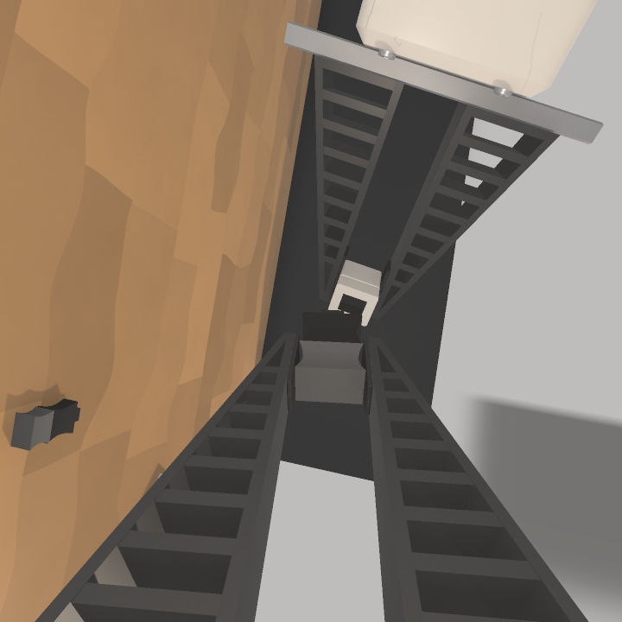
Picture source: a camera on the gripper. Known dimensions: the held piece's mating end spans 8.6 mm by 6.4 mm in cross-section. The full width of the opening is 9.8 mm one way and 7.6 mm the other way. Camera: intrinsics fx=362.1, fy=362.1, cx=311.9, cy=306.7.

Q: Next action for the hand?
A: Tilt the held piece's back end 8° left and 3° away from the camera, pivoting on its tip. Turn it 15° clockwise, as seen from its back end. Shift the held piece 6 mm right and 3 mm toward the camera. Then slide it straight in.
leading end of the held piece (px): (332, 316)
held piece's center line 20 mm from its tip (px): (330, 348)
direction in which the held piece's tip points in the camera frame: [0.07, -0.50, 0.87]
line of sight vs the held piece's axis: 31°
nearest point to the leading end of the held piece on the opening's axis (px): (349, 315)
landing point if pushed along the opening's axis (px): (335, 307)
